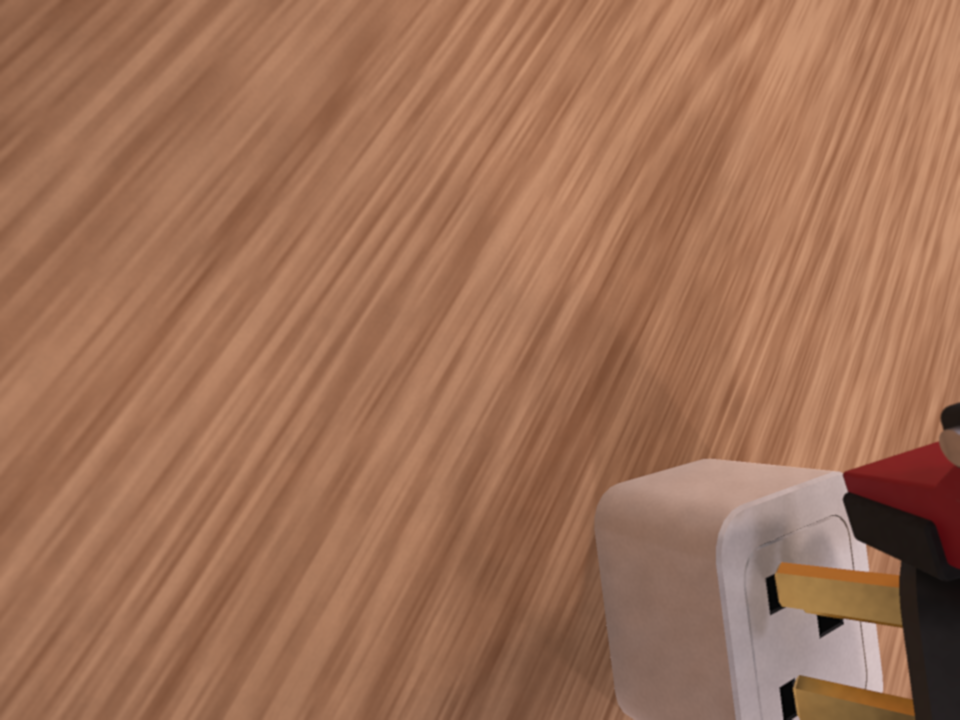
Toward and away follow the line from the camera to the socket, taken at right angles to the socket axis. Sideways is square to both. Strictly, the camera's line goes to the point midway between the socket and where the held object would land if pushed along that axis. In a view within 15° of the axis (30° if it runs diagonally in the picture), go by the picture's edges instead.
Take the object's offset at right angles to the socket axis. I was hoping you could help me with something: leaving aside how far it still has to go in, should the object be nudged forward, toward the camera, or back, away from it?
back
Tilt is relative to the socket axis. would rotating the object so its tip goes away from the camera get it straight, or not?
yes
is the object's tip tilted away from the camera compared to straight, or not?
no
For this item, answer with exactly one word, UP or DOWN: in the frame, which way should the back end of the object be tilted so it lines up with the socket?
DOWN
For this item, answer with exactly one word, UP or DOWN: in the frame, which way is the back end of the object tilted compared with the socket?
UP
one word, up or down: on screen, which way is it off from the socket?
up
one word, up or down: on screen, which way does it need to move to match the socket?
down
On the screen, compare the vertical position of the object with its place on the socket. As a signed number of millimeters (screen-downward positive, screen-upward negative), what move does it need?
+2.7 mm
